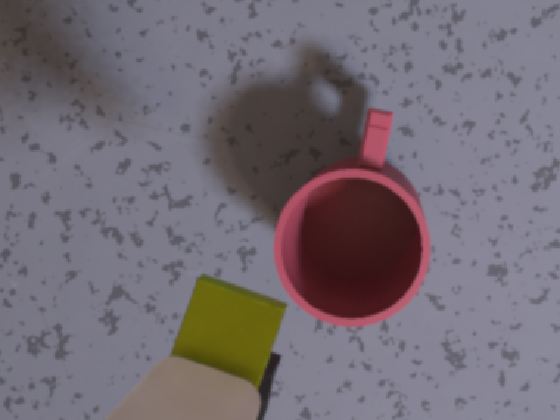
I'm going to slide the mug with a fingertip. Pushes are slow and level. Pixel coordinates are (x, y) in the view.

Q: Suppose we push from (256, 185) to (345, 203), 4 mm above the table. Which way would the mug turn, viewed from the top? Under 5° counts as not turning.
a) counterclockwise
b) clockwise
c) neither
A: c
